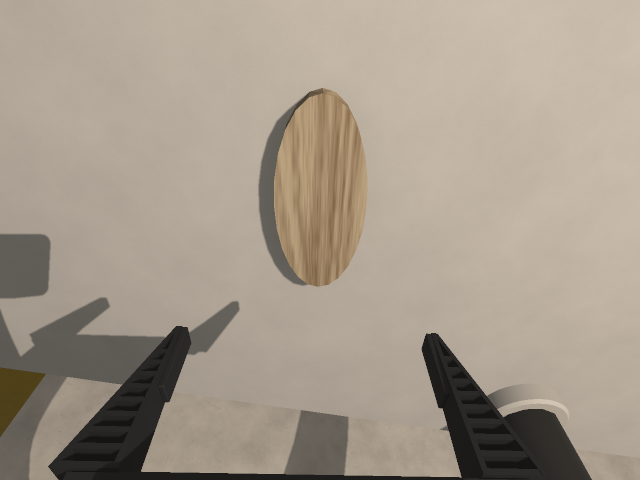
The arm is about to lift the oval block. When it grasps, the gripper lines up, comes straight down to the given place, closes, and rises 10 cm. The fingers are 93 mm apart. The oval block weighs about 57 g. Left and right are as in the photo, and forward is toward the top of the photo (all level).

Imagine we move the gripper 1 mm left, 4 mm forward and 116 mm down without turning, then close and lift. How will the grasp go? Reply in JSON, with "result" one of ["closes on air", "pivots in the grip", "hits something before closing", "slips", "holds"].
{"result": "holds"}
